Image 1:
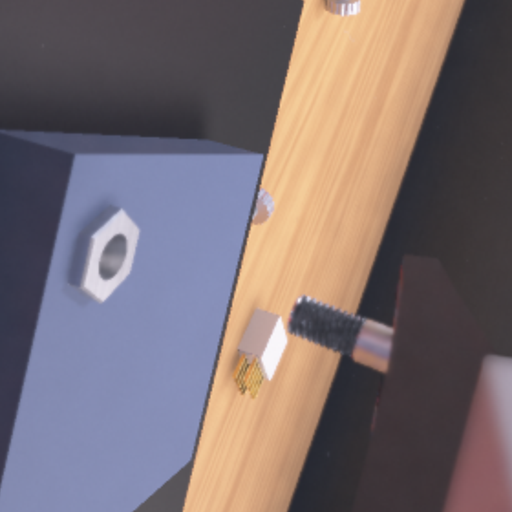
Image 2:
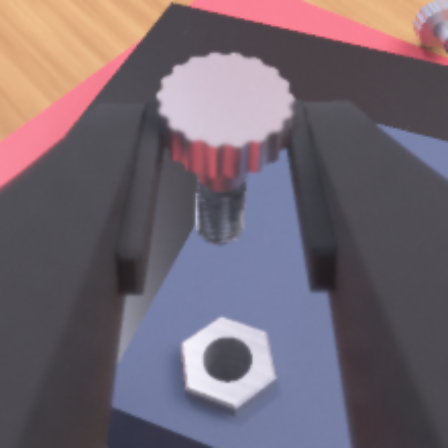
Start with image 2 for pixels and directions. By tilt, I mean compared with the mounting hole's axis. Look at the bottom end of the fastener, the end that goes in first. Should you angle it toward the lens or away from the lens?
toward
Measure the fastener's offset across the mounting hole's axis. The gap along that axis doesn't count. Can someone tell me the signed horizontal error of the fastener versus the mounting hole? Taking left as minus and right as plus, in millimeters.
-1 mm
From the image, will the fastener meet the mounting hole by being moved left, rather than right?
No
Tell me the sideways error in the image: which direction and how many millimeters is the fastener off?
Left, 1 mm
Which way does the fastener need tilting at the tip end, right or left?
Right
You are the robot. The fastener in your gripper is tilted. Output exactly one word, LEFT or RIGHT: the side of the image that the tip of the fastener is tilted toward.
LEFT
